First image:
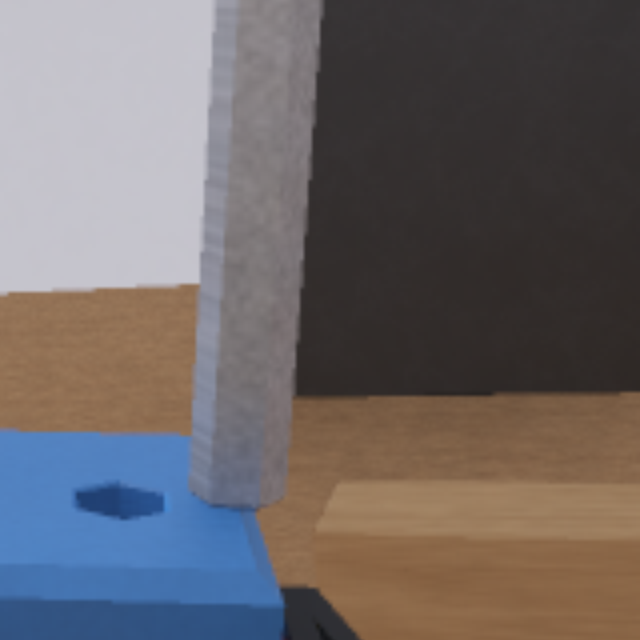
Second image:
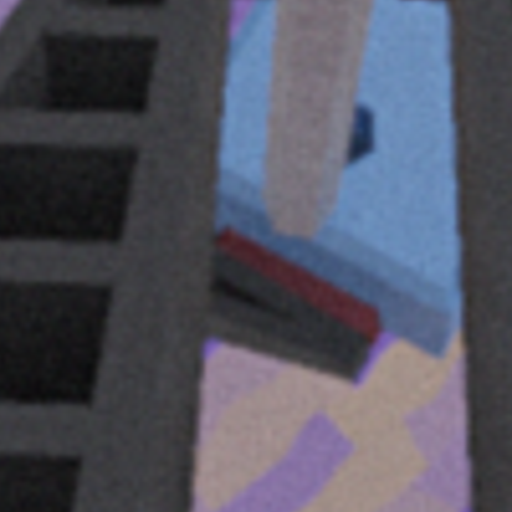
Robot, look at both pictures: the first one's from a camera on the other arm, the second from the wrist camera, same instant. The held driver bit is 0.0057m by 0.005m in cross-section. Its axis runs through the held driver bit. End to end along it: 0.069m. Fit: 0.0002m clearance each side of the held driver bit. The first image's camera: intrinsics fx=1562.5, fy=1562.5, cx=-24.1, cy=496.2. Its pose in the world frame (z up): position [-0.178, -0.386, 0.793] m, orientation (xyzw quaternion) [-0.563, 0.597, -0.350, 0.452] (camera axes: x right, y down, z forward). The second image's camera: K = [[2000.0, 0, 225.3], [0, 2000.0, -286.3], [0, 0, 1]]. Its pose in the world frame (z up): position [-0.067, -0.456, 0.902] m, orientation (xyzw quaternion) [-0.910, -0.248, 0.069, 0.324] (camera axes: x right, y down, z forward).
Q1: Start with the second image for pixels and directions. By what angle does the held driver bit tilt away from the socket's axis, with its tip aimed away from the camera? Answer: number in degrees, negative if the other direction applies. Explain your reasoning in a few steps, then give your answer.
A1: Tip at (298, 204)
30 mm back along its center line: (315, 73)
If it were straight, that would be at (293, 63)
The difference has a component of 9.7 px nearer to the camera
At about 14.82 px/mm, that's 9.7 / 14.82 = 0.7 mm
Its back end leans asin(0.7 / 30) = 1° that way, so its tip points further from the camera
So: 1

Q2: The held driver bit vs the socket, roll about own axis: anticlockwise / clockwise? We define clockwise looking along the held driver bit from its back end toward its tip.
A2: Anticlockwise

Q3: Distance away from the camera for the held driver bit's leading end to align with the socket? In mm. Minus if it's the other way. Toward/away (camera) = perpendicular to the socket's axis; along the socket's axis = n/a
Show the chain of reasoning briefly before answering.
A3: The second image: tip at (298, 204), socket at (340, 131)
The first image: tip at (236, 498), socket at (121, 499)
Let g be the gap along the axis, d the offset away from the second image's camera, and s the offset to the right in the second image
s ≈ -3.3 mm
In the second image it looks -5.6 mm out along the axis: 0.33 g + 0.94 d + 0.03 s = -5.6
In the first image it looks 0.4 mm out along the axis: 0.94 g - 0.19 d + 0.3 s = 0.4
Solving: g = 0.3 mm, d = -5.9 mm
So: 5.9

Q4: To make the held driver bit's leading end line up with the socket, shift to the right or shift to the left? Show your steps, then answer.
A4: Tip at (298, 204), socket at (340, 131)
Gap along the axis ≈ 0.3 mm
Pushed straight in, it lands at (298, 205)
Its miss has a component of 42.2 px to the left
Scale that way ≈ 12.86 px/mm
Offset = 42.2 / 12.86 = 3.3 mm
So: Right
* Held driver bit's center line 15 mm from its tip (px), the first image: (252, 246)
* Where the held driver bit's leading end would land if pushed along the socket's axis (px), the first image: (235, 502)
